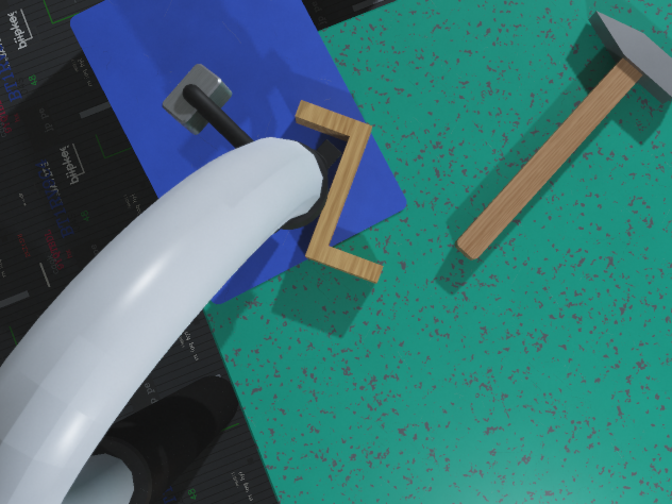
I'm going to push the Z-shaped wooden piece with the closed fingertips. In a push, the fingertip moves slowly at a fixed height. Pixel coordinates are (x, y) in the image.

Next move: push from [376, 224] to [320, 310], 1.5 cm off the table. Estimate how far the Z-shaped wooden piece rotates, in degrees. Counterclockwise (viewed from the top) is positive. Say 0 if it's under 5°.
-24
